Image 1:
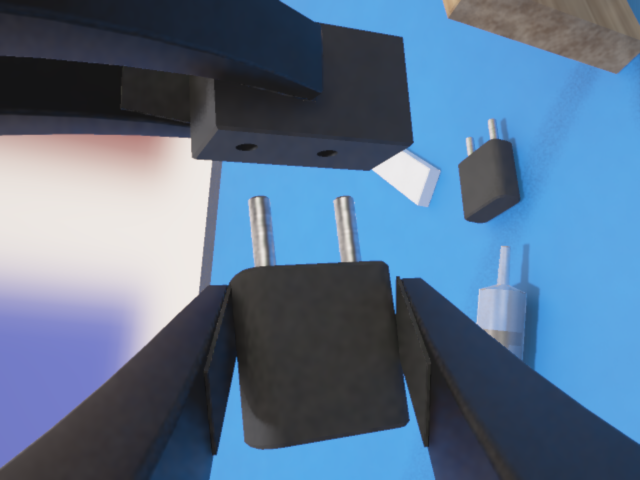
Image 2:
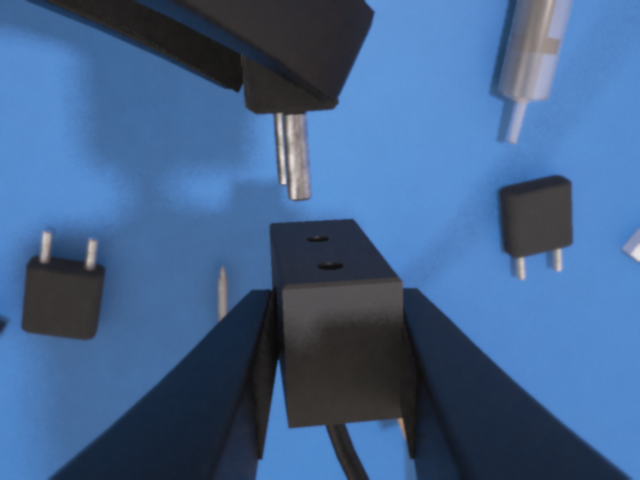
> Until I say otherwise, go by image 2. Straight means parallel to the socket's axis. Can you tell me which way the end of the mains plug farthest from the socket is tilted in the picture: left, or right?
Left

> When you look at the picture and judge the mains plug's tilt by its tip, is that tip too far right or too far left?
The tip is too far right.

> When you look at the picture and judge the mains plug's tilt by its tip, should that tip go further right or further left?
The tip should go further left.

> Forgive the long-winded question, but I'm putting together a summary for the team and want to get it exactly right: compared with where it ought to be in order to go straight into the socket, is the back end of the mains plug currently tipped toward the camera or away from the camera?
Away

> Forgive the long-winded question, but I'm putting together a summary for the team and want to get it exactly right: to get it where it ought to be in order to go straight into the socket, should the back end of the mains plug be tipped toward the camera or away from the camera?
Toward

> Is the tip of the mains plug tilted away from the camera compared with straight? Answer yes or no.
no

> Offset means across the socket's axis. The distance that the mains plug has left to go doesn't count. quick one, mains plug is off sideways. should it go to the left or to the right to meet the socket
to the right
